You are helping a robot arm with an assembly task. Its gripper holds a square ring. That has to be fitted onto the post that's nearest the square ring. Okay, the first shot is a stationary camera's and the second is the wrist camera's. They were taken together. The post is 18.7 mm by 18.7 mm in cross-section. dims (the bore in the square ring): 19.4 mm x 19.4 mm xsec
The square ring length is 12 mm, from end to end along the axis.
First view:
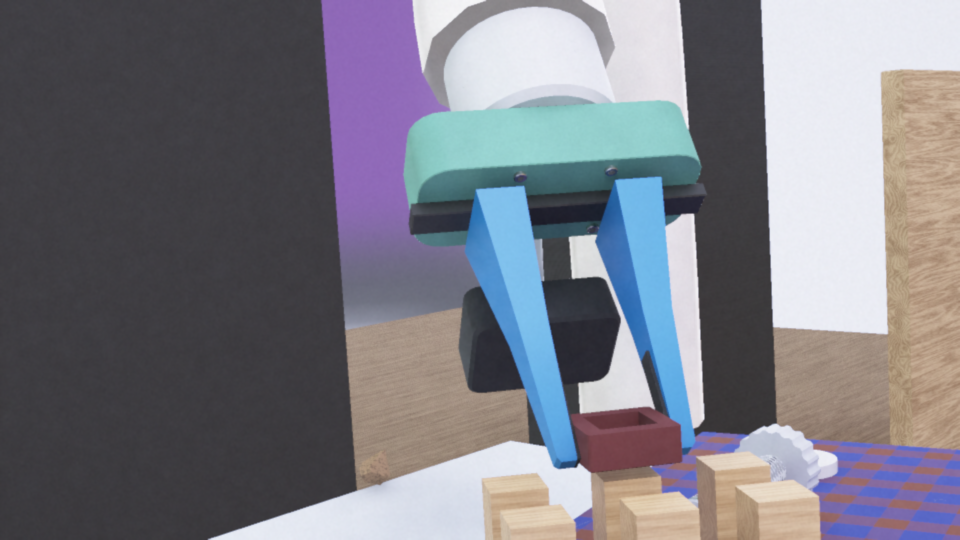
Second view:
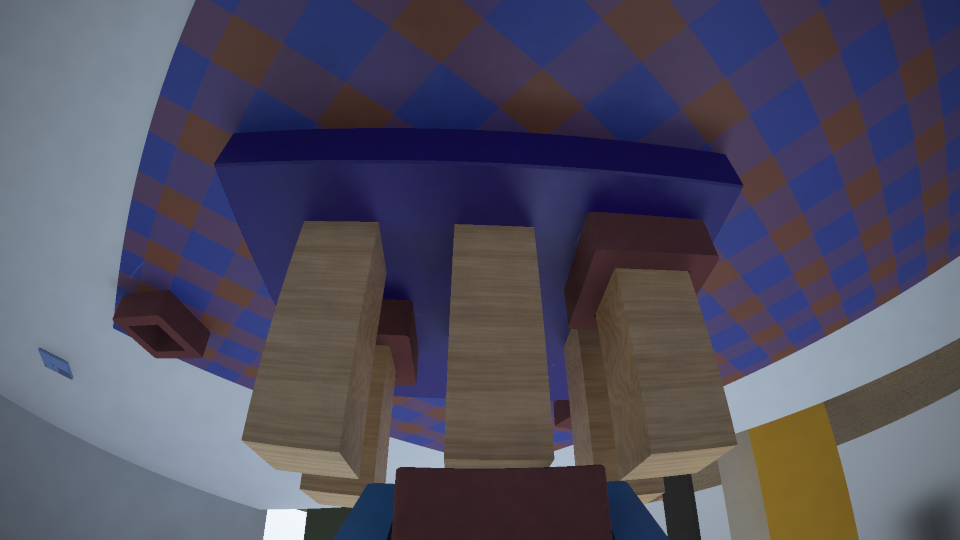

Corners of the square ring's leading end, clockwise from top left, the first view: [562, 450], [650, 440], [684, 462], [589, 473]
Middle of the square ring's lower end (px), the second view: [498, 490]
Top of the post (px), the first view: [624, 471]
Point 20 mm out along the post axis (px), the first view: [621, 411]
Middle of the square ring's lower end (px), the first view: [621, 456]
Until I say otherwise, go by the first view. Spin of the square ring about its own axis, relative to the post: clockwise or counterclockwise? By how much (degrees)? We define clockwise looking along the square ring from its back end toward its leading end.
3° counterclockwise
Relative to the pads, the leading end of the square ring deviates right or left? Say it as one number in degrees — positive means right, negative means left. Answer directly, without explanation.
0
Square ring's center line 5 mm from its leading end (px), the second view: [498, 518]
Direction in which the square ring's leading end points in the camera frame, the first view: [0.06, 0.99, 0.10]
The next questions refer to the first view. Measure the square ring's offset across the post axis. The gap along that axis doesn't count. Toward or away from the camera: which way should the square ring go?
Toward the camera
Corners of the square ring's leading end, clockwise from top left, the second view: [394, 465], [607, 463], [571, 504], [420, 505]
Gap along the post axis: 4 mm
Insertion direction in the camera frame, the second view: [0.00, -0.78, 0.63]
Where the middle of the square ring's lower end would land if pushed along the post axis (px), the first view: [622, 468]
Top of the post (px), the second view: [495, 473]
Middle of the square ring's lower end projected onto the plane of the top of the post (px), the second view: [498, 468]
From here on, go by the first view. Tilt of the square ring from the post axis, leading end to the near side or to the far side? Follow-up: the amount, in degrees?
0°
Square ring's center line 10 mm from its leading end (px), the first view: [620, 426]
